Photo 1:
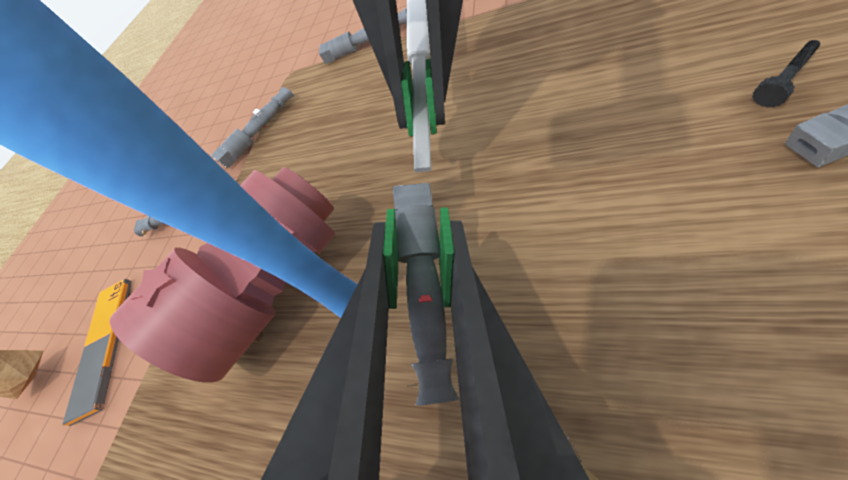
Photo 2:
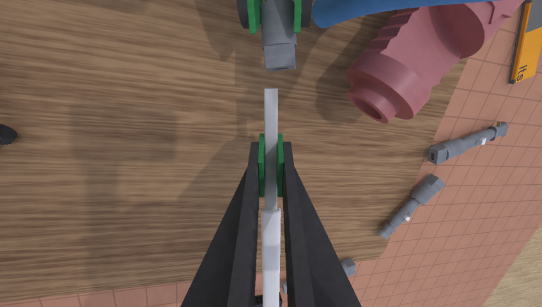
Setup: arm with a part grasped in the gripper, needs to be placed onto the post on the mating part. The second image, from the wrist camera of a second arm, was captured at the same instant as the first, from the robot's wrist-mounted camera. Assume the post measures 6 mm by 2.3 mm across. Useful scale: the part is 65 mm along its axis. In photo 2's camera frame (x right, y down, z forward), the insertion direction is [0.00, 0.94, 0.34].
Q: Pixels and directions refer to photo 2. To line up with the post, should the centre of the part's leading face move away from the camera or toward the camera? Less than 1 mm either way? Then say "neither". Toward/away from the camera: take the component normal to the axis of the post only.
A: neither

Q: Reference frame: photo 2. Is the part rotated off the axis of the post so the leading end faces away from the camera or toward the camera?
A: toward

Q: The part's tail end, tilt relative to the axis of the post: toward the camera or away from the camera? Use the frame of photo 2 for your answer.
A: away

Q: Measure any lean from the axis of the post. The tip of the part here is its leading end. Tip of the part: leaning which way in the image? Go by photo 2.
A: Right

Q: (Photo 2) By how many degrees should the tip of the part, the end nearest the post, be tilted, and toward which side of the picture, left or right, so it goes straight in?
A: 5° to the left

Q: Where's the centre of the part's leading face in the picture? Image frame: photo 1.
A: [411, 189]

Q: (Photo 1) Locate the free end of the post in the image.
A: [422, 169]

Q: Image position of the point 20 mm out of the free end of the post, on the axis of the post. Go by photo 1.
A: [424, 219]

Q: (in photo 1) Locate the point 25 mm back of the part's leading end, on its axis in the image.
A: [420, 262]

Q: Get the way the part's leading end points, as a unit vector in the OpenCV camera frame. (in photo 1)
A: [-0.12, -0.95, 0.30]

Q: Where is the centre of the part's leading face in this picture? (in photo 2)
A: [280, 68]

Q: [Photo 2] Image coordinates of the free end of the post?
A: [270, 88]

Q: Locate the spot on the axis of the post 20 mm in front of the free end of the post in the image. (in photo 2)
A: [270, 35]

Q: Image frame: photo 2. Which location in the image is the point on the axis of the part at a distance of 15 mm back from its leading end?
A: [278, 29]

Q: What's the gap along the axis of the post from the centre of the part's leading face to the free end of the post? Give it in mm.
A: 7.8 mm

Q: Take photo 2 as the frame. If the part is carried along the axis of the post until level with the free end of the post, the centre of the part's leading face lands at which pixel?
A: [280, 88]

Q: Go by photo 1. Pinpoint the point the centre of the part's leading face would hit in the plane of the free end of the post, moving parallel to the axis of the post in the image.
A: [411, 171]
